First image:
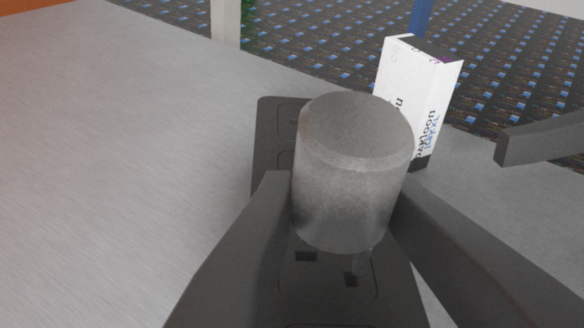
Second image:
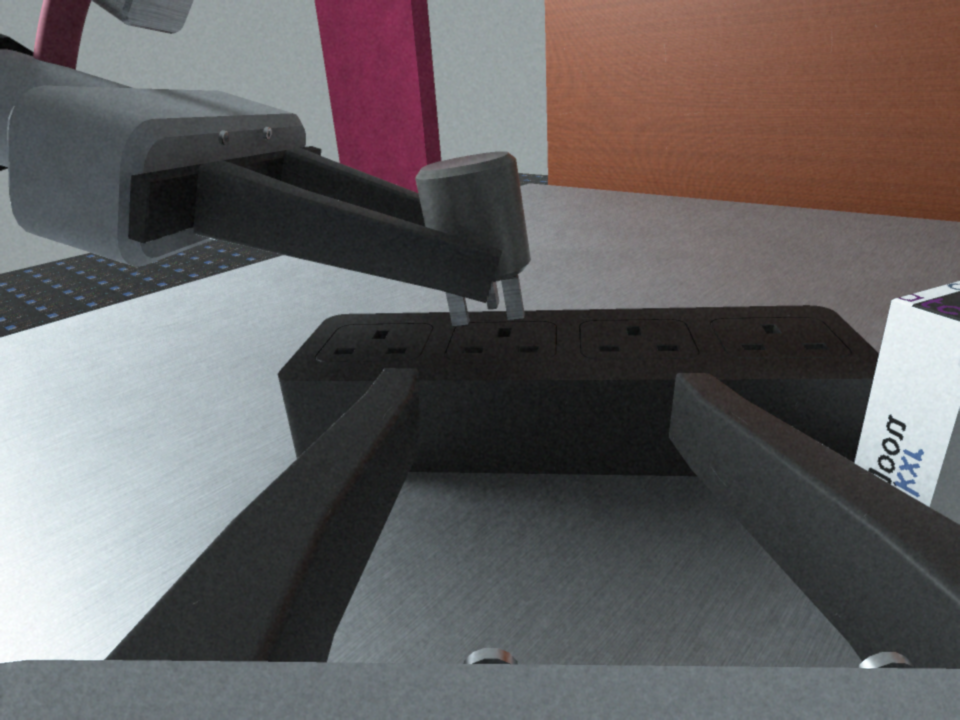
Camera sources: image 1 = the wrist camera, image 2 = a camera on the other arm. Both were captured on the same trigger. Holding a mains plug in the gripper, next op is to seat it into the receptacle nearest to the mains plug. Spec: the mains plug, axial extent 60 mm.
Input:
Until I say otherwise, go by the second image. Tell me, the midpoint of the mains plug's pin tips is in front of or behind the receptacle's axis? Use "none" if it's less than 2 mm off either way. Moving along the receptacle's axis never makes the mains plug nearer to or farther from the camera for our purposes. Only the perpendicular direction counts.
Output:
none
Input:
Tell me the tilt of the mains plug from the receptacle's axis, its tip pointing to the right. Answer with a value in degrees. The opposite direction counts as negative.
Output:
6
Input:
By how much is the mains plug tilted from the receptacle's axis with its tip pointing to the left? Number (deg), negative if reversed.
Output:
-6
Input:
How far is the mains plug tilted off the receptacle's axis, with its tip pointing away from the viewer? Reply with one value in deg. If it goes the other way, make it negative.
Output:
-2
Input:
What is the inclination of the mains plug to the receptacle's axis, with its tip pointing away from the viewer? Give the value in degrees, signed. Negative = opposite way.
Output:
-2
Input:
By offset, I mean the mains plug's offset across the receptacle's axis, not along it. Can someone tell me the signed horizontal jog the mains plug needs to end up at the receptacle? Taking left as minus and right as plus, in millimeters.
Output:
+4 mm
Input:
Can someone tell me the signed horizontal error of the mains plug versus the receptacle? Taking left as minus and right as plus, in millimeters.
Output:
-4 mm
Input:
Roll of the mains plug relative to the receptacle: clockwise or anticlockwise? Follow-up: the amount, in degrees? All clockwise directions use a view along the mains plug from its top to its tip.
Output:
1° clockwise
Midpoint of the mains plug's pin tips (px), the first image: [330, 243]
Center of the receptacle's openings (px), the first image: [324, 256]
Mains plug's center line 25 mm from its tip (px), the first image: [339, 200]
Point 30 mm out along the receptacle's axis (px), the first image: [335, 202]
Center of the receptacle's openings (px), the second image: [502, 339]
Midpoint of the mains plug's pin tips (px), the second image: [491, 312]
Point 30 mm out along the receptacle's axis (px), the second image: [498, 269]
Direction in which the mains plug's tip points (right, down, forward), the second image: [0.17, 0.90, 0.40]
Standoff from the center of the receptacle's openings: 12 mm
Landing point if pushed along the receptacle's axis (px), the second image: [493, 340]
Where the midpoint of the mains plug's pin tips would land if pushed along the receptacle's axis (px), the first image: [325, 263]
